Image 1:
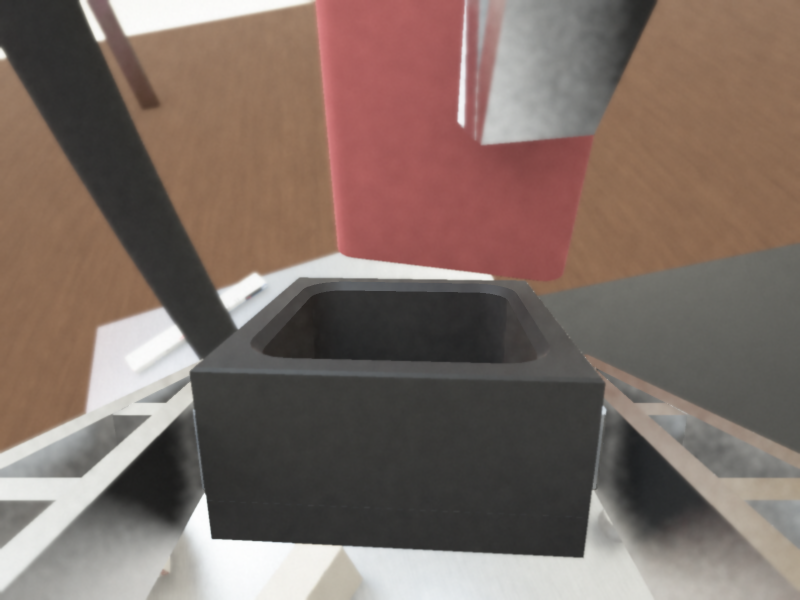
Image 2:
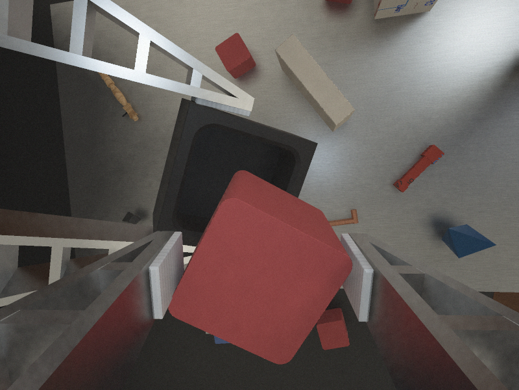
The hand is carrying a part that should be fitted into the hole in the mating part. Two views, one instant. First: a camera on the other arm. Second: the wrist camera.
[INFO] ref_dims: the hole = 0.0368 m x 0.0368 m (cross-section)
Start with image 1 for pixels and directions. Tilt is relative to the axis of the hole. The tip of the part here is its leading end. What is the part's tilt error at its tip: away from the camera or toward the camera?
The tip is off by 20° away from the camera.
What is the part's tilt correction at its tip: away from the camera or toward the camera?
The tip needs 20° toward the camera.
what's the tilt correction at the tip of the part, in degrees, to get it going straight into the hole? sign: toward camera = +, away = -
+20°
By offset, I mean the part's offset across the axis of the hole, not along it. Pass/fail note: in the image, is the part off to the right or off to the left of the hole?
Off to the right
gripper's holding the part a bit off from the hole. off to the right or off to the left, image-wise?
to the right
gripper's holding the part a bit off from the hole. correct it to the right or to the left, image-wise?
to the left
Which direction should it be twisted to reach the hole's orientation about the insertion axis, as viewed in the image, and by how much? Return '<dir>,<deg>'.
counterclockwise,10
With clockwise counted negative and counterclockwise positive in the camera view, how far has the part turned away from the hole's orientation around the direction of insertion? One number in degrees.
-10°
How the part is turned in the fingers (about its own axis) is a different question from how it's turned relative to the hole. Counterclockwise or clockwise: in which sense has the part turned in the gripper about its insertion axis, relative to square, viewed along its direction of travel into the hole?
Clockwise
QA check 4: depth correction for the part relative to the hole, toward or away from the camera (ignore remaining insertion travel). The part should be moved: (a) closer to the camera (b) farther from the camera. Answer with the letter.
a
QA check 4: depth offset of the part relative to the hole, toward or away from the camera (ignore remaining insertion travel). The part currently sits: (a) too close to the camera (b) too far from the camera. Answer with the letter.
b
